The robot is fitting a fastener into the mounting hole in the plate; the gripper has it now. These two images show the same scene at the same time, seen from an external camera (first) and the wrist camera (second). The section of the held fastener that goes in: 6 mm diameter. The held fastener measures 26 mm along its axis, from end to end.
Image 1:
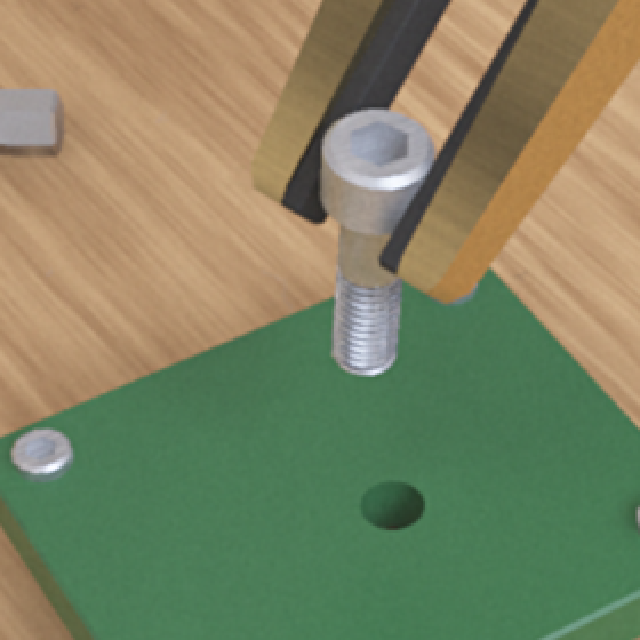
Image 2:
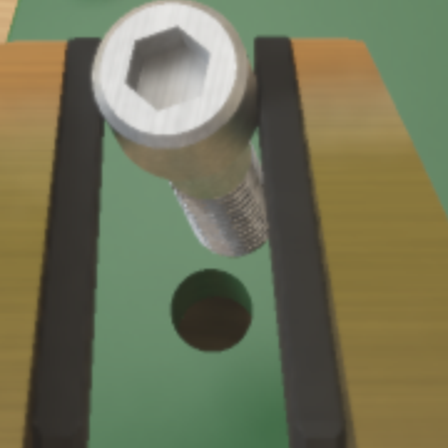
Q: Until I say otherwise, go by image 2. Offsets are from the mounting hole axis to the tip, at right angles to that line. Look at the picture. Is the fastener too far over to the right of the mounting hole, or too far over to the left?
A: right

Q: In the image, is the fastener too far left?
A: No

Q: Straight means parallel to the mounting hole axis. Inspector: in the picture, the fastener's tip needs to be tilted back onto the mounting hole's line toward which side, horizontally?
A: Left

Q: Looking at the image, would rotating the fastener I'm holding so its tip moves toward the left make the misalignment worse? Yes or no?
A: No
